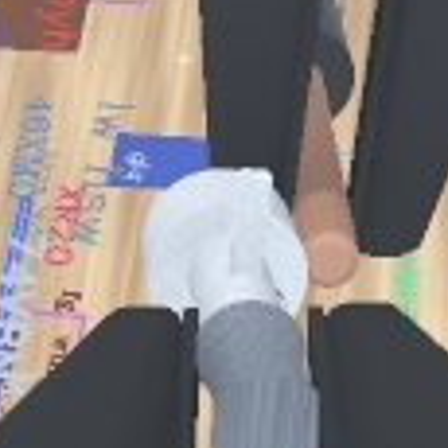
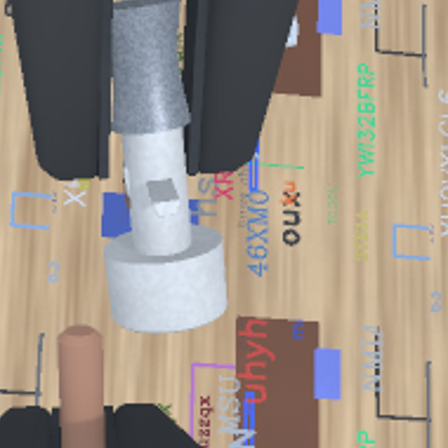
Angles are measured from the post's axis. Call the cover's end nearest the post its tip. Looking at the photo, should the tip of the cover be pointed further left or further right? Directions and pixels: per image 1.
It should be pointed further right.

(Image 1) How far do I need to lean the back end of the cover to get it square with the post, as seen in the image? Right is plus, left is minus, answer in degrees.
-5.8°

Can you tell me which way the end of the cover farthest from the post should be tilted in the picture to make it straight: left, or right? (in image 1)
Left

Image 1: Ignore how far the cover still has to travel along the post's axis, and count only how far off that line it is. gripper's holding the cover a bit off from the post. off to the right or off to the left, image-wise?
to the left

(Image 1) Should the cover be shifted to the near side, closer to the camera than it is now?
No

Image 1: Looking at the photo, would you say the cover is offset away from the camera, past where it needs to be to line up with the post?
No

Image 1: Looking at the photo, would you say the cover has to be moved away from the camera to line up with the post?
Yes
